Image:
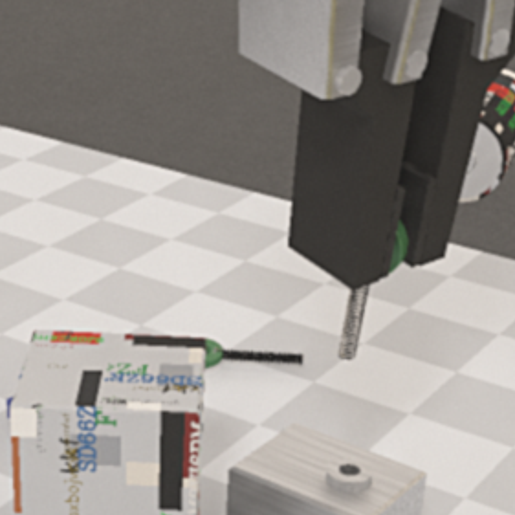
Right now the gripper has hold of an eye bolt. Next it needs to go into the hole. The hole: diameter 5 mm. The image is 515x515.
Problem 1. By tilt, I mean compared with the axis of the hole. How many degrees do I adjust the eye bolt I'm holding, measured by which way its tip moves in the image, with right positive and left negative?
4°
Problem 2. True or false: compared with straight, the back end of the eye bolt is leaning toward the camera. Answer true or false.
true
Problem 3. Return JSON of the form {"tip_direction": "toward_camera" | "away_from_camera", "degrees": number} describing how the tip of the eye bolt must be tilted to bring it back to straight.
{"tip_direction": "toward_camera", "degrees": 15}
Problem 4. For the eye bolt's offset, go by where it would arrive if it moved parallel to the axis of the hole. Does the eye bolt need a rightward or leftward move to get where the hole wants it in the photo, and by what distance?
Rightward, 3 mm
